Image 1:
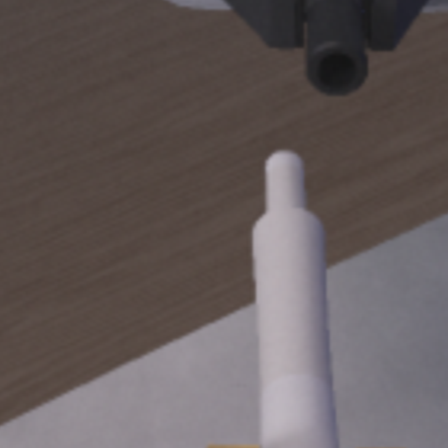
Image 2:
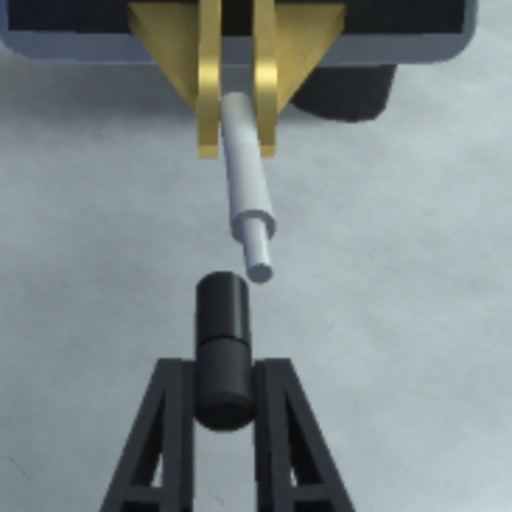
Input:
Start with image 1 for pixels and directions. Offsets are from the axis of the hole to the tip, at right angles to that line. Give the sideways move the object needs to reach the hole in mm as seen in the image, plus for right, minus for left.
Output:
+5.8 mm
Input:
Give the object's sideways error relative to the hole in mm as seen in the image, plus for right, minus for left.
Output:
-5.8 mm
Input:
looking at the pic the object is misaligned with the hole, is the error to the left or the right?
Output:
to the left
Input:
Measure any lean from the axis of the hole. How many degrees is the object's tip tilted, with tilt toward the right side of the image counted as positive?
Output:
-2°
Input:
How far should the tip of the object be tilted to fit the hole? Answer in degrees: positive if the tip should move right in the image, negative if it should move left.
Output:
+2°
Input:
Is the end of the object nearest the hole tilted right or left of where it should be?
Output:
left
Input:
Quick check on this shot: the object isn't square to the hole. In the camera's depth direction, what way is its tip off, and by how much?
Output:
Toward the camera, 2°
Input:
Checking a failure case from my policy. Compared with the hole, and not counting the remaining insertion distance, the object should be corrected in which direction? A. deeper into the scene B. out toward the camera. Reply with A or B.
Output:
B
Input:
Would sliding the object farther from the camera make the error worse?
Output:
Yes
